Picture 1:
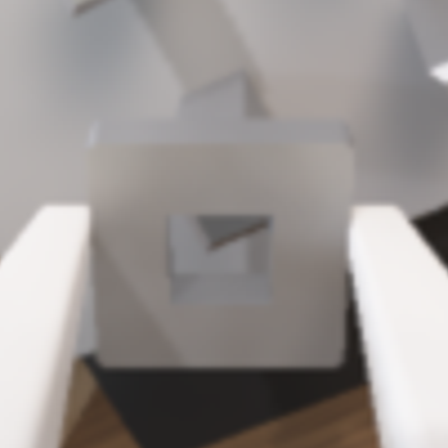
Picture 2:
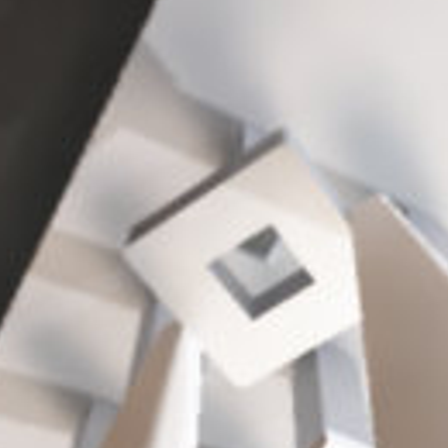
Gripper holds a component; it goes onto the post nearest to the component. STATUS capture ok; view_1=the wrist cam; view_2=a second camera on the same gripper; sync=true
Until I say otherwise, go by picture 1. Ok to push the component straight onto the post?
No. Roll the component 26.3 degrees counterclockwise, as seen from its tail end. Shift the component 0.6 mm away from the camera. Then push it straight on.
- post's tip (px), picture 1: (224,209)
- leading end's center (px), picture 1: (220,230)
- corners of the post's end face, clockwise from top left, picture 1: (184,197), (238,173), (264,222), (211,244)
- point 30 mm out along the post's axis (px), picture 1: (220,348)
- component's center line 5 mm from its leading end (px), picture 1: (220,252)
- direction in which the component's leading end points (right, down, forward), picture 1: [0.00, -0.47, 0.88]
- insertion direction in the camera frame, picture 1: [0.02, -0.46, 0.89]
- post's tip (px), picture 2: (257,231)
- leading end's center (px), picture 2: (262,251)
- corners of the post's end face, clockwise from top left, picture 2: (247,201), (289,222), (266,259), (225,239)
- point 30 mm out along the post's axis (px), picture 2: (258,333)
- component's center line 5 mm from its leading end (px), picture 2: (261,267)
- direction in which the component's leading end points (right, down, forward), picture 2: [0.00, -0.47, 0.88]
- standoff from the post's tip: 6.4 mm
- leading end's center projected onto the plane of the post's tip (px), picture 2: (261,232)
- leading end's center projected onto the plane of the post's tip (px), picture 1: (221,205)
